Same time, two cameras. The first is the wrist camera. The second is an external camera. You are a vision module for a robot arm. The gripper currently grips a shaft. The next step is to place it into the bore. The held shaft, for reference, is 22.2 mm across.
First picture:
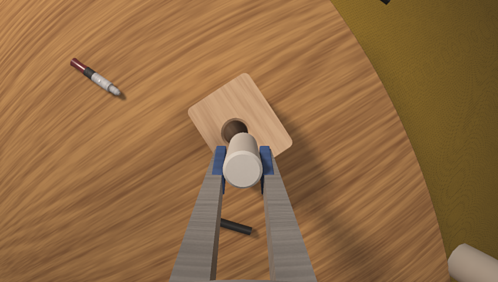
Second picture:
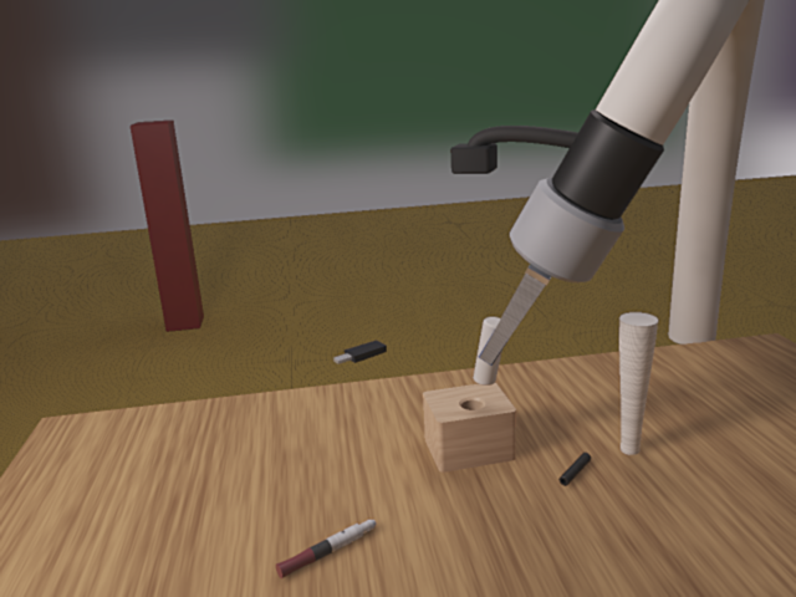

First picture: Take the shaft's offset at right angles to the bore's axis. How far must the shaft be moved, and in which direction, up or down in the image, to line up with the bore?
11.1 mm up

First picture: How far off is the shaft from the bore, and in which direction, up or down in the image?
11.1 mm down

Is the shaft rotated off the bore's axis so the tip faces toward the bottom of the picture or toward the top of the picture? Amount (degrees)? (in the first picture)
10 deg up

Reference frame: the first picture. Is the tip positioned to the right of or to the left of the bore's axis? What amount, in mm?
6.7 mm right
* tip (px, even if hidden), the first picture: (243, 145)
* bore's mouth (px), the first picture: (235, 132)
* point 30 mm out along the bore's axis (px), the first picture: (234, 131)
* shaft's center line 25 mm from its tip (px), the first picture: (243, 153)
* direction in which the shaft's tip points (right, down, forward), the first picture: [0.01, -0.19, 0.98]
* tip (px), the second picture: (484, 380)
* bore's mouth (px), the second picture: (472, 403)
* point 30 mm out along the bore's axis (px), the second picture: (471, 376)
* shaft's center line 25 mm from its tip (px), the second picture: (488, 358)
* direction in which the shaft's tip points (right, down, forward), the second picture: [-0.12, 0.91, 0.39]
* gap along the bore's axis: 23.6 mm
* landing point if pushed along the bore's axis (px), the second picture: (484, 402)
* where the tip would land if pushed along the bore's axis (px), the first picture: (243, 145)
